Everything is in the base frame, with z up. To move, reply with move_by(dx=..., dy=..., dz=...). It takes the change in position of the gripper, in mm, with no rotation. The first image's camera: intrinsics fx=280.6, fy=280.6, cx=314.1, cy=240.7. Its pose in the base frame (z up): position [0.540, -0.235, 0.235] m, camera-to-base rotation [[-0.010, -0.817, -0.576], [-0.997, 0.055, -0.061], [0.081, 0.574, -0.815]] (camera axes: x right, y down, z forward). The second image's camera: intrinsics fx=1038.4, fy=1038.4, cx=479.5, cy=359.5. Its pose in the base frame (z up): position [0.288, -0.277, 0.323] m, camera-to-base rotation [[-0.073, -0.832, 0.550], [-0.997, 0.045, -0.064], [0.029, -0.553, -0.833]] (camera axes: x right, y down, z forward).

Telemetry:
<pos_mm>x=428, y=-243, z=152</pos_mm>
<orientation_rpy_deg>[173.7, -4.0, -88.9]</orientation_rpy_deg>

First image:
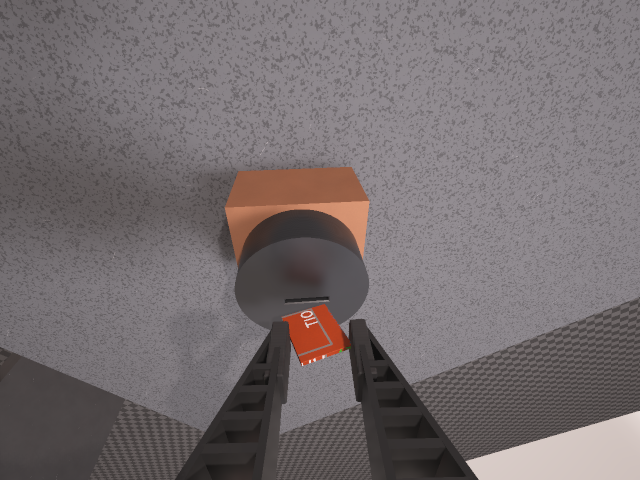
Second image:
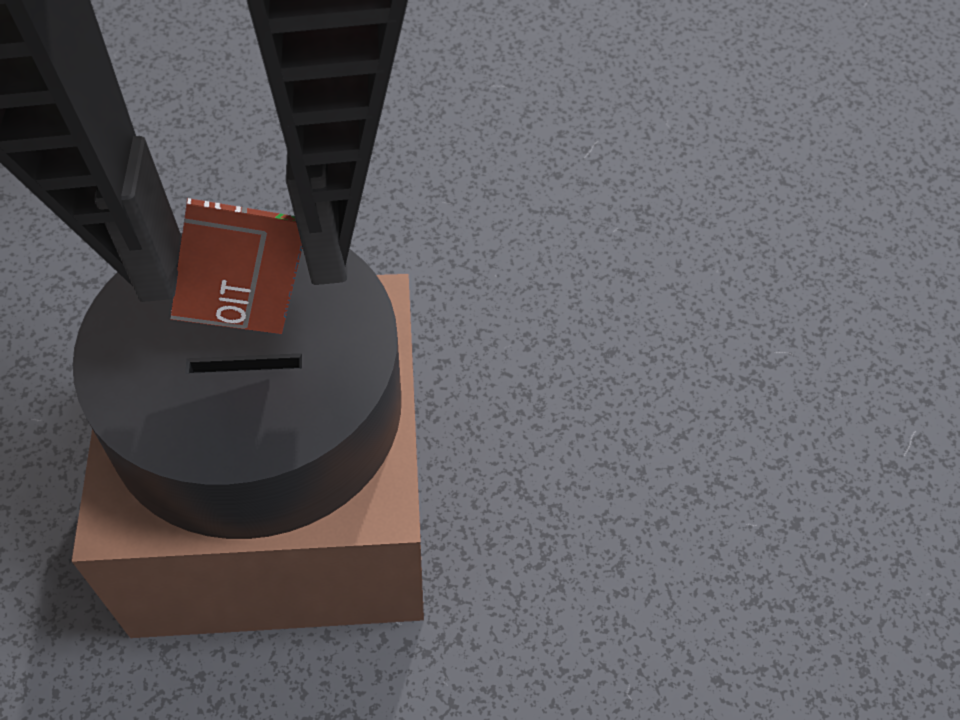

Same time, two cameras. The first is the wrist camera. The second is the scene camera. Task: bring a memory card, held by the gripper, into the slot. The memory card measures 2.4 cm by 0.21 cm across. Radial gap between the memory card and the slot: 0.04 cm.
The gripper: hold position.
move_by(dx=0, dy=0, dz=0)
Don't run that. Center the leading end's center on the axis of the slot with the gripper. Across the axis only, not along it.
move_by(dx=-3, dy=-2, dz=0)
